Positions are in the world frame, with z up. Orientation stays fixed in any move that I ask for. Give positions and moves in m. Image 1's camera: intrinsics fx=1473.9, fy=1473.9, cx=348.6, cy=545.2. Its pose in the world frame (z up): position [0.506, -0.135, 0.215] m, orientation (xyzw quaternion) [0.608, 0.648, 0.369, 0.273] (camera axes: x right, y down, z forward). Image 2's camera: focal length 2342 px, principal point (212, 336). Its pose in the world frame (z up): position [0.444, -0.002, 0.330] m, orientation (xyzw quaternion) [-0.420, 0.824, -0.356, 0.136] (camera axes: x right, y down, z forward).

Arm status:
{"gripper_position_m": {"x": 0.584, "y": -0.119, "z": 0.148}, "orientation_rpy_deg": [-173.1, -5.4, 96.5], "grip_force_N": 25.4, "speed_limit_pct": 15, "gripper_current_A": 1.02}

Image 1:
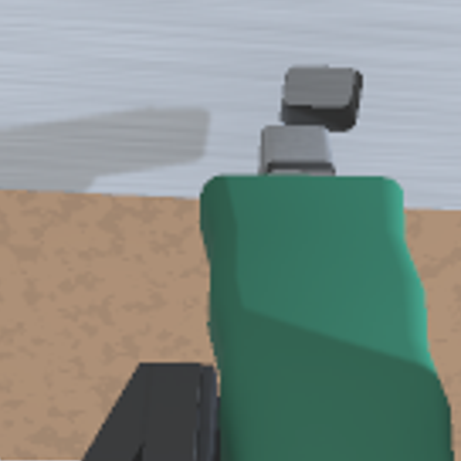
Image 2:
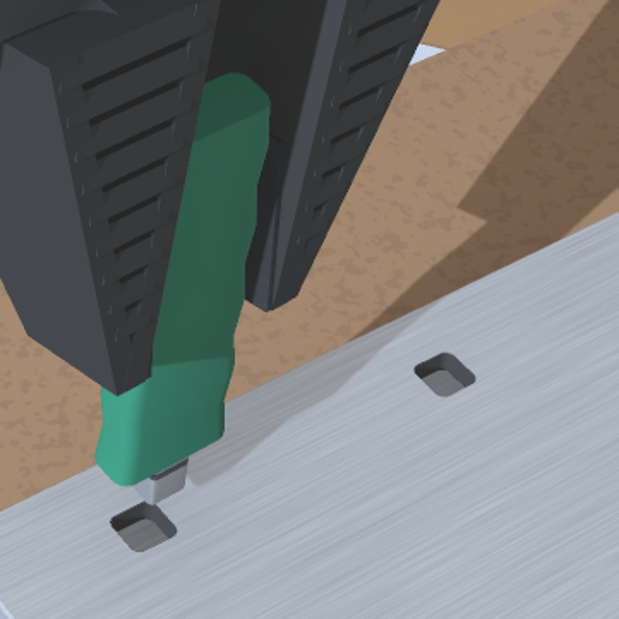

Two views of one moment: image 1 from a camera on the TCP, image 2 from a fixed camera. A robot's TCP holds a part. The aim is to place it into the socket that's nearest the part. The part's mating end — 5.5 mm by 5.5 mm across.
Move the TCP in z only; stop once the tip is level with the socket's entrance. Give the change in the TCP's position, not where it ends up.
{"x": 0.000, "y": 0.000, "z": -0.005}

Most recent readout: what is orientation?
[-173.1, -5.4, 96.5]
